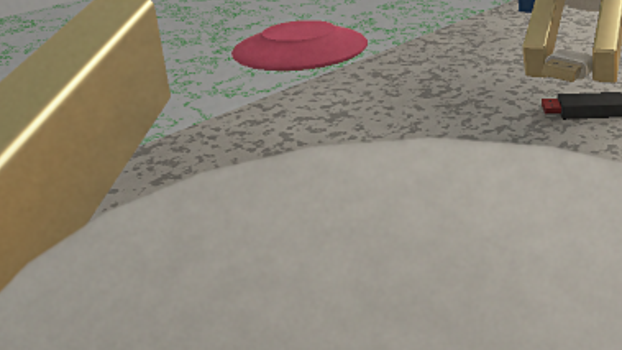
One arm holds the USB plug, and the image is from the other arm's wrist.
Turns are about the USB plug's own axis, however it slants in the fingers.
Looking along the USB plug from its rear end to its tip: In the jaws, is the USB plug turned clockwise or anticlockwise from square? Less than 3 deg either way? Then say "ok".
anticlockwise

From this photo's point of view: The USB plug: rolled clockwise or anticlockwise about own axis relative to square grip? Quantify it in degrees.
clockwise, 8 deg

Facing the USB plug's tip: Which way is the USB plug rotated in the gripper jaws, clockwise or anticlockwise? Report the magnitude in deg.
clockwise, 8 deg

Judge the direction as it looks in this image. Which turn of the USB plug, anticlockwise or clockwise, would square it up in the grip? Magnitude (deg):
anticlockwise, 8 deg
